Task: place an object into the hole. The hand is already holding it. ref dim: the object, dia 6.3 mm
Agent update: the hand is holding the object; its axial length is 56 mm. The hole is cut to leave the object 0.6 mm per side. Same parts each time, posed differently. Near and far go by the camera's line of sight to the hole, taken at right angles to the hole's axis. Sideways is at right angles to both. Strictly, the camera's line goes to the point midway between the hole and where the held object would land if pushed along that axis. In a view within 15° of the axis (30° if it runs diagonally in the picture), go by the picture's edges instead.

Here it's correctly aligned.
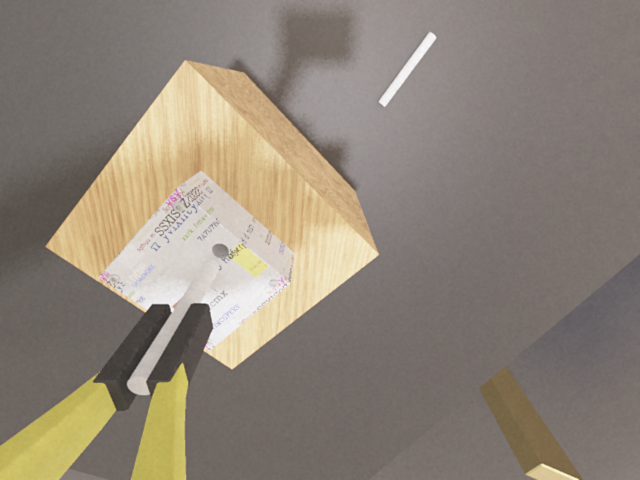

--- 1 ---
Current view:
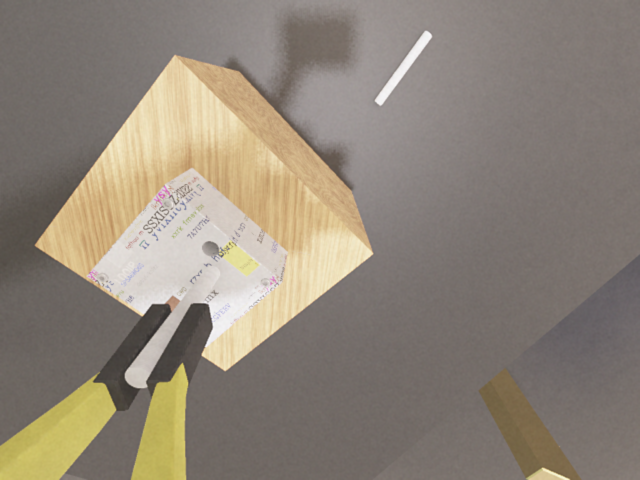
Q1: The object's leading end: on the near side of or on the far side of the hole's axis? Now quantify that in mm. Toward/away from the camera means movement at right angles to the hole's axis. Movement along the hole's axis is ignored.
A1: Far side, 2.2 mm

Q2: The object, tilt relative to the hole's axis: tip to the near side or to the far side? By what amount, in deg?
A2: Far side, 4°

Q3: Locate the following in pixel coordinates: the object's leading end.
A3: (212, 272)

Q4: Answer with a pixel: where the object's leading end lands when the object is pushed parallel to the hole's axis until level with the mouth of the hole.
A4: (220, 259)

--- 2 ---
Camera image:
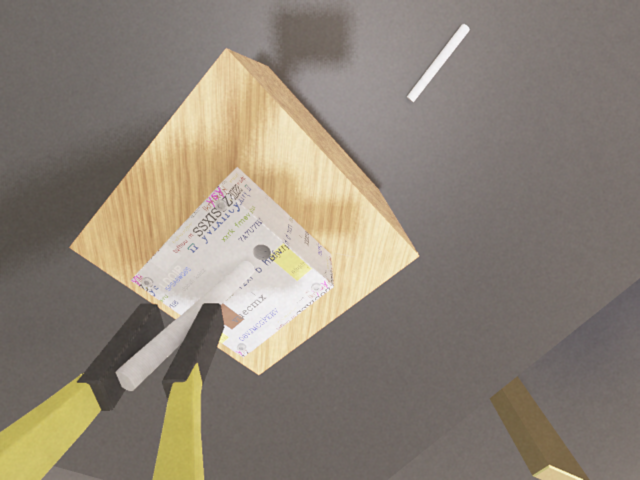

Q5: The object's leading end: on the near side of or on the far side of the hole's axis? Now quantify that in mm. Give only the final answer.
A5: Far side, 4.6 mm

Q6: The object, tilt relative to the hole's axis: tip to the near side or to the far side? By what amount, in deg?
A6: Near side, 9°

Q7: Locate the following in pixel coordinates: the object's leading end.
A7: (247, 267)

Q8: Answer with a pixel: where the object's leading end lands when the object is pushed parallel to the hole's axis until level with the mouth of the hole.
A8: (251, 258)

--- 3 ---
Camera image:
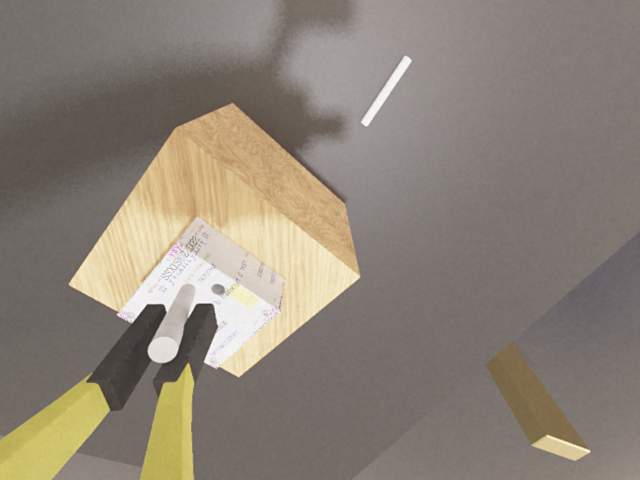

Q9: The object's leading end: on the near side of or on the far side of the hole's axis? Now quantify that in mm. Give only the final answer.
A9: Near side, 16.3 mm

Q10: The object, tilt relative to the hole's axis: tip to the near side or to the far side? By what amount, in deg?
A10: Far side, 28°

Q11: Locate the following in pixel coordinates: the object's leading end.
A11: (187, 290)

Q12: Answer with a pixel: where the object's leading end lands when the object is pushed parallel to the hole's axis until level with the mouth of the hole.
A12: (207, 256)

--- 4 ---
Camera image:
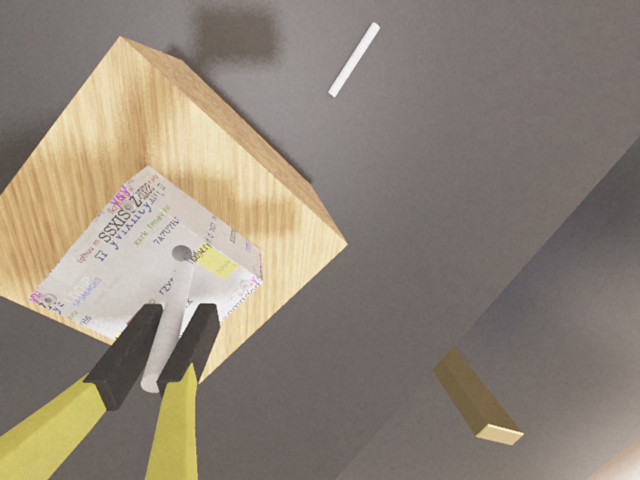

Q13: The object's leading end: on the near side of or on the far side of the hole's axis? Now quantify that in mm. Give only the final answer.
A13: Far side, 5.6 mm

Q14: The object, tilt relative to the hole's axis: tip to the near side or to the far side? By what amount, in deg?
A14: Far side, 2°

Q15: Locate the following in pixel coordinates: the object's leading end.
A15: (185, 267)

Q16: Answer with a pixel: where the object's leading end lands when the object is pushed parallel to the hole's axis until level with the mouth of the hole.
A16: (185, 267)

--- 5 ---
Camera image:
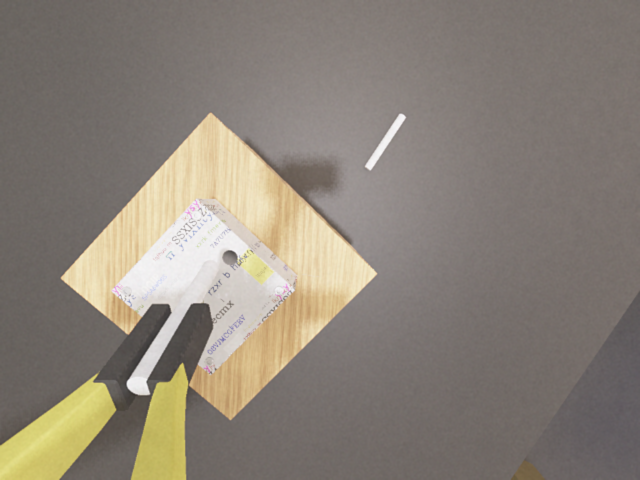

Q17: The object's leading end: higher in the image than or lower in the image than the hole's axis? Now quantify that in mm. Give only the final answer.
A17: Higher, 0.7 mm

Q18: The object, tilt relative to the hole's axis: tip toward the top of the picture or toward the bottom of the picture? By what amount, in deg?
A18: Up, 19°

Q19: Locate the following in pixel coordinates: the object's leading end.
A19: (211, 266)

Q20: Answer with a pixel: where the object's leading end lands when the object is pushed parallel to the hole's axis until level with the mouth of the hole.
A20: (227, 256)

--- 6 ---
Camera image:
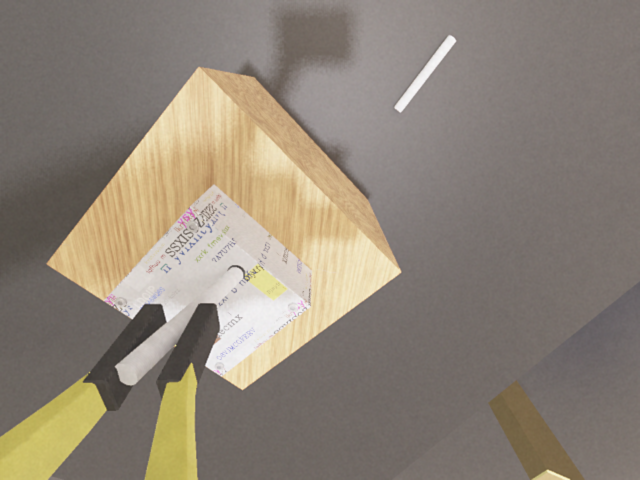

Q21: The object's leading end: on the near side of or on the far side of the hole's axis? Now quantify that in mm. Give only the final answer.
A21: Far side, 0.1 mm

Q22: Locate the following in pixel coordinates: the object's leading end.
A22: (235, 274)

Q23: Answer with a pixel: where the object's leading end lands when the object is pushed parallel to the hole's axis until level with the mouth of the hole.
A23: (236, 273)

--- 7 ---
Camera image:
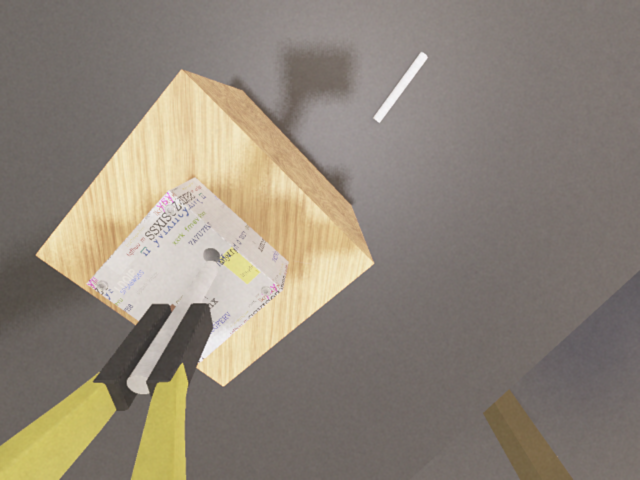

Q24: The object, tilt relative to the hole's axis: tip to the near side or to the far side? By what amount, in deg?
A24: Near side, 3°

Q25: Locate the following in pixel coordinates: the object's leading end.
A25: (211, 267)

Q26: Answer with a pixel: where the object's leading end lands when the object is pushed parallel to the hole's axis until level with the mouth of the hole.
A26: (218, 256)
